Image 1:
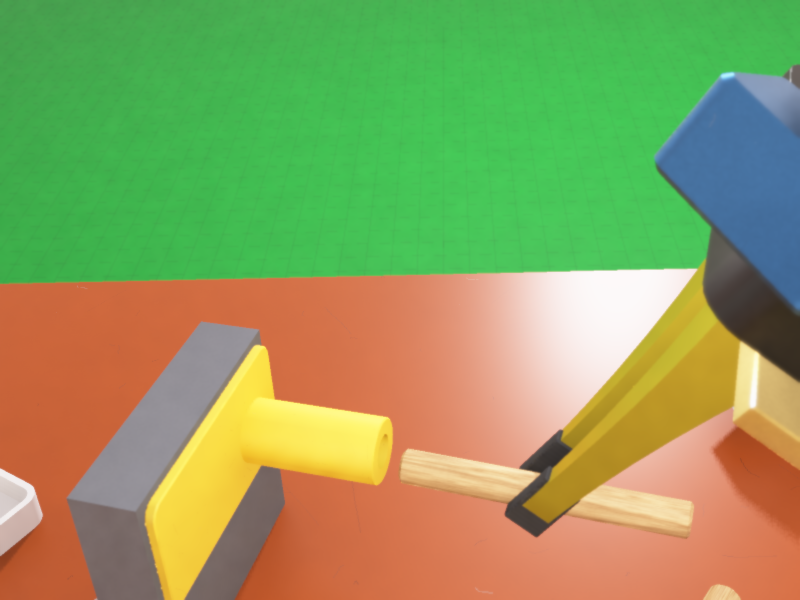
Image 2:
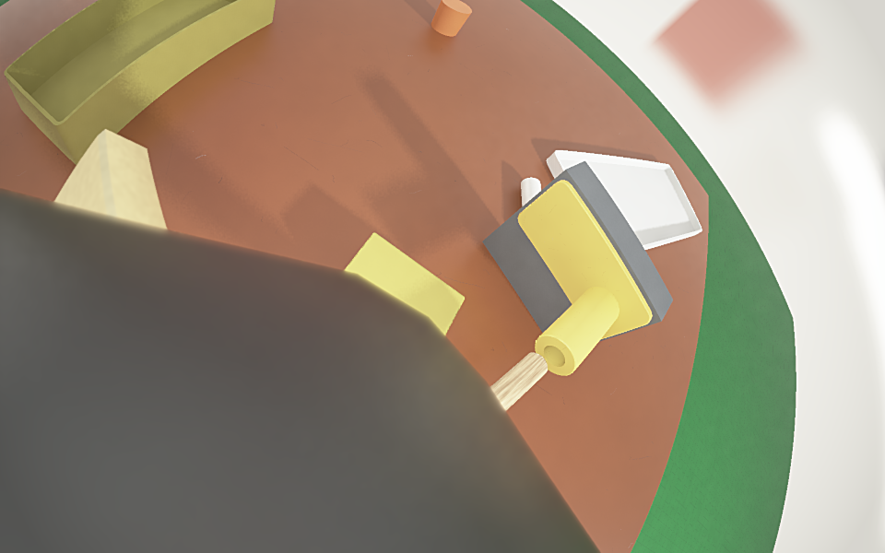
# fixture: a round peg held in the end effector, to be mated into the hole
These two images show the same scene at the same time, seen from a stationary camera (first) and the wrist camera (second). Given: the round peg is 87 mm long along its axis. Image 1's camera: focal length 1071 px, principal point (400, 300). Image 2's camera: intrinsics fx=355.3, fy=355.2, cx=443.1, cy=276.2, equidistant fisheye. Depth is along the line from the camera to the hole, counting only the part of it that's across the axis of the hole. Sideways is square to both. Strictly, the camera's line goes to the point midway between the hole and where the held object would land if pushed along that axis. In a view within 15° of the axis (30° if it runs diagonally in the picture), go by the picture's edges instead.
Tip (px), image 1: (403, 465)
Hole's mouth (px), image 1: (383, 451)
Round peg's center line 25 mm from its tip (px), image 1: (481, 480)
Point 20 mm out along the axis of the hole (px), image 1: (445, 461)
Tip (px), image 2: (538, 362)
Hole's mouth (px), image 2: (554, 356)
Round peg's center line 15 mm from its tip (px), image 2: (515, 383)
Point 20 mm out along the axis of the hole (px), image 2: (525, 385)
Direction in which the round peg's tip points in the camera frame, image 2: [0.74, -0.42, 0.52]
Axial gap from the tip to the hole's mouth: 0.0071 m
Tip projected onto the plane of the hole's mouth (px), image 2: (548, 352)
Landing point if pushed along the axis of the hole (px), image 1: (381, 461)
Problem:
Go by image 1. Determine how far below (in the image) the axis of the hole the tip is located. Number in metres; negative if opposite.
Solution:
0.0032
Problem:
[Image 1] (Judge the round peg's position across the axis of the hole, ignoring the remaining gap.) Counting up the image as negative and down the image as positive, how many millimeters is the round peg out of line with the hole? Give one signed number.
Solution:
+3.2 mm
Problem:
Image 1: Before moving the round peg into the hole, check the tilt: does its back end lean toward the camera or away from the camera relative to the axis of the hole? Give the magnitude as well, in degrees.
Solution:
0°
